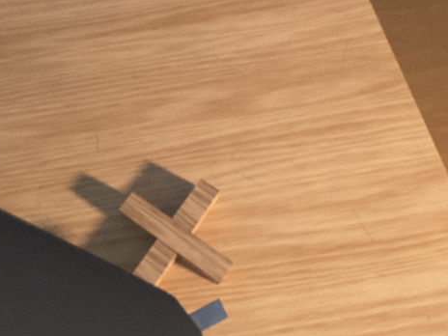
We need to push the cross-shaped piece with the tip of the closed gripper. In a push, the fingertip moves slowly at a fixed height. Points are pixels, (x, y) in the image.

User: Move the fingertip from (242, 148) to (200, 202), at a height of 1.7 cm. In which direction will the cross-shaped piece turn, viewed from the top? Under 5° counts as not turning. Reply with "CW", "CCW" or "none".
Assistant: none
